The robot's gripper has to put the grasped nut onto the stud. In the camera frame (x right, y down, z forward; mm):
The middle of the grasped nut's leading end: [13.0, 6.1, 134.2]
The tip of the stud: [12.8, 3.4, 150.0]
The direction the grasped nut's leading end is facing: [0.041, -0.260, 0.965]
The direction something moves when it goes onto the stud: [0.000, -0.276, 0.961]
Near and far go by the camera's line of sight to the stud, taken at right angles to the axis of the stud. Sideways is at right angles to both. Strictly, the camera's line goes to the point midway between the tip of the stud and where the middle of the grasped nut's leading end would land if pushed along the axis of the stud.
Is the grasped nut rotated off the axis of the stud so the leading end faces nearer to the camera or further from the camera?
Further
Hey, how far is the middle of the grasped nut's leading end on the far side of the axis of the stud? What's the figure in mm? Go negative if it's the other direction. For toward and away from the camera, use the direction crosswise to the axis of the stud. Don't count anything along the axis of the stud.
-2
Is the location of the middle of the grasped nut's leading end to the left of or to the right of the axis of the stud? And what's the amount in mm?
Right, 1 mm
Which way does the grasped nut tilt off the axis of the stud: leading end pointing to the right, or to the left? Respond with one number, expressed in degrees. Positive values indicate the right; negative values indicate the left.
+2
